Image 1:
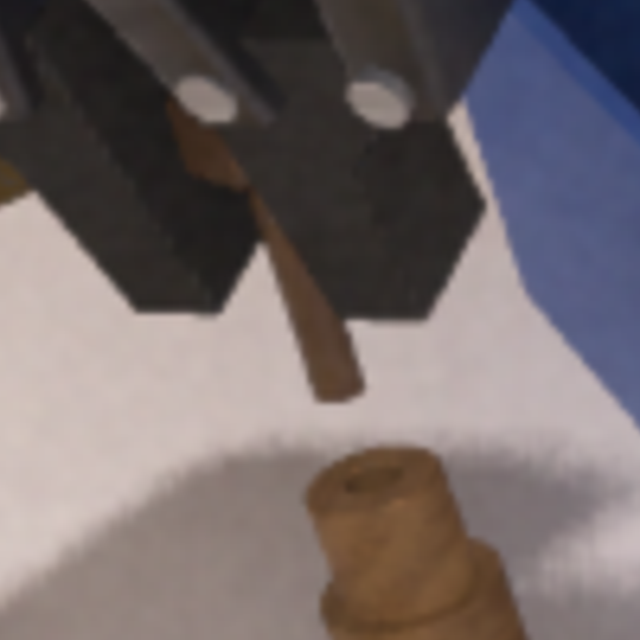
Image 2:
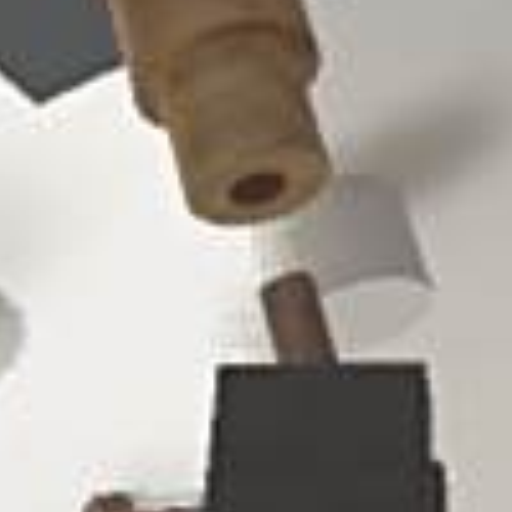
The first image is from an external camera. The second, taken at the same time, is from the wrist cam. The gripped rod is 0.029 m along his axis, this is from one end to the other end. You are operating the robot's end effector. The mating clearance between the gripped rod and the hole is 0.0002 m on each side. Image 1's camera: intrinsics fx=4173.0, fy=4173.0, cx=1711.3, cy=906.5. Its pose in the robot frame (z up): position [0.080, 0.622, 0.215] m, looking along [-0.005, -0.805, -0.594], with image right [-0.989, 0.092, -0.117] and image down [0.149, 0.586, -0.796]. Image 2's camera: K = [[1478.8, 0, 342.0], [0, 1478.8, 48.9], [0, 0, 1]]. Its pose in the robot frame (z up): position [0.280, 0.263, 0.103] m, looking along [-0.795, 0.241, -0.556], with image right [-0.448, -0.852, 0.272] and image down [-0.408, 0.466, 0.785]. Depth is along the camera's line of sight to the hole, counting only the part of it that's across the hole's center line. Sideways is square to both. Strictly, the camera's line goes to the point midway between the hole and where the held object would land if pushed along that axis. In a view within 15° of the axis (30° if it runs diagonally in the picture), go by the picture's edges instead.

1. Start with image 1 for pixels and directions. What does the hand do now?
It's lined up and straight, so guide it straight in.
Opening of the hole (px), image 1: (372, 477)
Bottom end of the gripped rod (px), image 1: (340, 391)
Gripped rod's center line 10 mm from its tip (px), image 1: (306, 286)
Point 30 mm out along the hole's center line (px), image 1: (259, 162)
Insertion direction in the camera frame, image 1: [0.12, 0.80, 0.59]
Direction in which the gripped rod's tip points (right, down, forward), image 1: [0.08, 0.79, 0.60]
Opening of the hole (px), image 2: (260, 189)
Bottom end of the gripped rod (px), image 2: (286, 286)
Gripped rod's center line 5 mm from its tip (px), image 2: (303, 346)
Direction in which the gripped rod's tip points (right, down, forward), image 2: [-0.28, -0.81, 0.52]
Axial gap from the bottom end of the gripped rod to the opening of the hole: 9 mm
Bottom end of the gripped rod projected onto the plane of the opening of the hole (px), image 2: (258, 190)
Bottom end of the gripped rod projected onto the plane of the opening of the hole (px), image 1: (371, 478)
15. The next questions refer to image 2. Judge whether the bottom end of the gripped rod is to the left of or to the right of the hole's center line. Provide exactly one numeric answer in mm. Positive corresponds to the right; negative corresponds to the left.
0
